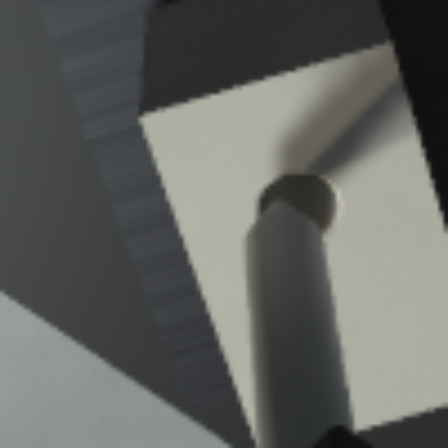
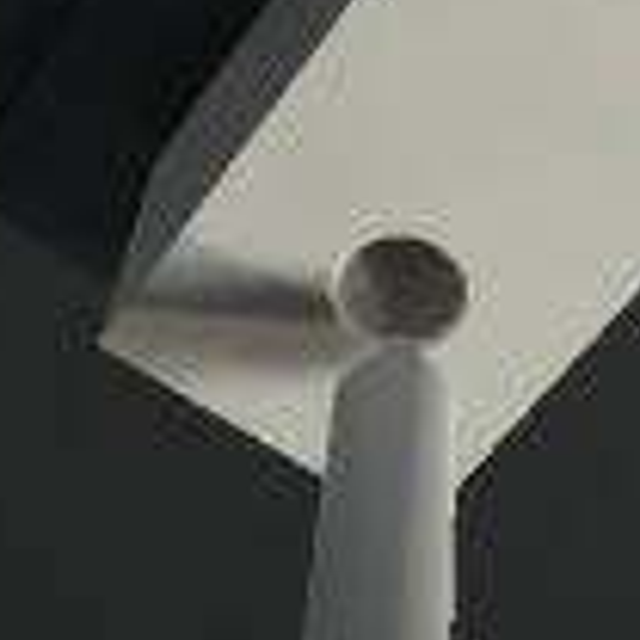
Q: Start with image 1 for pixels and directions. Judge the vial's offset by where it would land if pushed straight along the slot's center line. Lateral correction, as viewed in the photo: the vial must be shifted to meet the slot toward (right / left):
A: Right
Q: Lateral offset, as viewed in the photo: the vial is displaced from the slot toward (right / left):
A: Left
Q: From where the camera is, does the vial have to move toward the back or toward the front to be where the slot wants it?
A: back
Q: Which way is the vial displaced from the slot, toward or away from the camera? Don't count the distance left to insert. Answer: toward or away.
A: toward
